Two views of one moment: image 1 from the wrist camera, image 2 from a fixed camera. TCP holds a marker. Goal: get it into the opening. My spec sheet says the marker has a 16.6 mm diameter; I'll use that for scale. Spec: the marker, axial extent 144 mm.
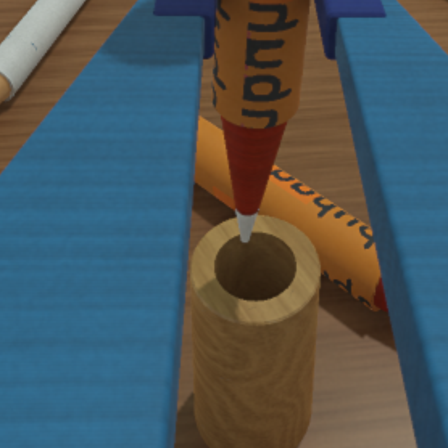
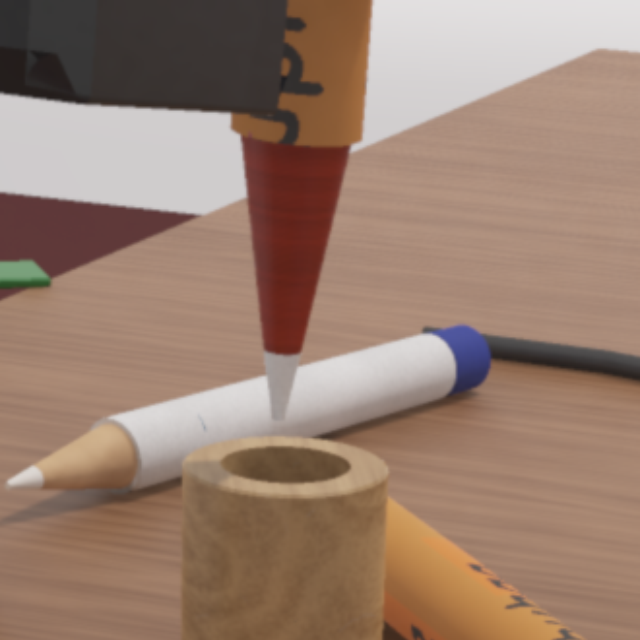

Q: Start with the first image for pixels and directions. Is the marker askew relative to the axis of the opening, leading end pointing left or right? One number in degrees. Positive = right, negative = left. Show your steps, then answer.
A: Leading end at (244, 239)
50 mm back along its center line: (260, 42)
If it were straight, that would be at (246, 41)
The difference has a component of 13.4 px right
At about 5.51 px/mm, that's 13.4 / 5.51 = 2.4 mm
Its back end leans asin(2.4 / 50) = 3° that way, so its leading end points left
Answer: -3

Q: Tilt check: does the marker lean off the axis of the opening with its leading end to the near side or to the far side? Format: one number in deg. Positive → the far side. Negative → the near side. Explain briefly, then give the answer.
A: If it were straight, the marker would be seen about 41° from end-on
It's seen about 41° from end-on
Its back end leans 41 - 41 = 0°
Answer: 0

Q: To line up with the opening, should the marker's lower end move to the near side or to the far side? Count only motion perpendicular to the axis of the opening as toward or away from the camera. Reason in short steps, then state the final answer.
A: The first image: leading end at (244, 239), opening at (255, 265)
The second image: leading end at (278, 419), opening at (285, 464)
Let g be the gap along the axis, d the offset away from the first image's camera, and s the offset to the right in the first image
s ≈ -2.2 mm
In the first image it looks 4.9 mm out along the axis: 0.64 g + 0.77 d + 0.01 s = 4.9
In the second image it looks 5.9 mm out along the axis: 0.96 g + 0.26 d - 0.13 s = 5.9
Solving: g = 5.3 mm, d = 2.0 mm
Answer: near side

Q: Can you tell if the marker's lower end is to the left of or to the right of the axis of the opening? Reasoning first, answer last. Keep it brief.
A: Leading end at (244, 239), opening at (255, 265)
Gap along the axis ≈ 5.3 mm
Pushed straight in, it lands at (244, 257)
Its miss has a component of 10.7 px left
Scale that way ≈ 4.8 px/mm
Offset = 10.7 / 4.8 = 2.2 mm
Answer: left
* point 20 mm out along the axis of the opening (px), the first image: (256, 193)
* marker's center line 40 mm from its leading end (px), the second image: (298, 110)
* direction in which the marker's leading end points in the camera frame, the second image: [-0.10, 0.91, 0.41]
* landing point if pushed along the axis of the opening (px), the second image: (277, 458)

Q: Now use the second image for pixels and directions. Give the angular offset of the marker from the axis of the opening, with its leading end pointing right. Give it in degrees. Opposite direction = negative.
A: -2
